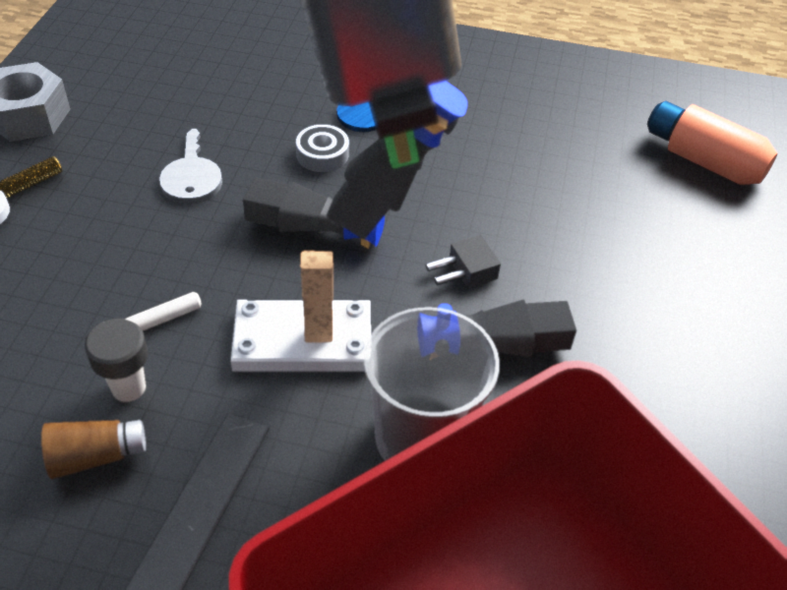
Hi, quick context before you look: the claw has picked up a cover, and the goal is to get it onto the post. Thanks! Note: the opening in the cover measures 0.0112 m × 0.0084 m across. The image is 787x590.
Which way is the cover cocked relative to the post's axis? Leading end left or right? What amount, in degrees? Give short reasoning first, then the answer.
Leading end at [349, 218]
50 mm back along its center line: [435, 108]
If it were straight, that would be at [350, 90]
The difference has a component of 86.4 px right
At about 3.52 px/mm, that's 86.4 / 3.52 = 24.5 mm
Its upper end leans asin(24.5 / 50) = 29° that way, so its leading end points left
So: 29° left
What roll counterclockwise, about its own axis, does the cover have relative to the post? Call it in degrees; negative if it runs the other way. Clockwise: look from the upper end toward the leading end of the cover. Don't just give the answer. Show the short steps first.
Across its leading end, its midline runs from [329, 205] to [368, 230]
Matched to the post, that would run from [329, 209] to [368, 226]
So it's rolled about 15° clockwise
So: -15
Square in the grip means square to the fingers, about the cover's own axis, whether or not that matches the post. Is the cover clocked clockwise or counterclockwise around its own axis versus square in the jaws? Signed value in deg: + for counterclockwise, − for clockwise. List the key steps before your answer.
Across its leading end, its midline runs from [329, 205] to [368, 230]
Square in the fingers, that would run from [329, 212] to [368, 223]
So it's rolled about 24° clockwise
So: -24
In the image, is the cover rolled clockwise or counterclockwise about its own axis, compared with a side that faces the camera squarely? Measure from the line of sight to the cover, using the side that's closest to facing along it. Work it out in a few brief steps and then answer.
Across its leading end, its midline runs from [329, 205] to [368, 230]
Square to the camera, that would run from [331, 203] to [367, 232]
So it's rolled about 10° counterclockwise
So: counterclockwise
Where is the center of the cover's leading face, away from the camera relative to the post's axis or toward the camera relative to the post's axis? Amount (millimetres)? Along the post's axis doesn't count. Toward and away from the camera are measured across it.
4.4 mm away
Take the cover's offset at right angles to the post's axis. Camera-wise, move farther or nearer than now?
Nearer
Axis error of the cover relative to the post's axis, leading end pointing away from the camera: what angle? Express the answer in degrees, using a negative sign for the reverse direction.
-1
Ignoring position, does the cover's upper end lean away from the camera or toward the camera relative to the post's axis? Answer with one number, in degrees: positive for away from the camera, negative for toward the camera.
1
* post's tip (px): [316, 259]
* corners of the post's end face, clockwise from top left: [301, 251], [332, 251], [332, 268], [300, 268]
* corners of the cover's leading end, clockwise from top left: [334, 195], [372, 219], [364, 241], [325, 216]
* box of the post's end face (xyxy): [300, 251, 332, 268]
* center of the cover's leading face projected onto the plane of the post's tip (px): [348, 249]
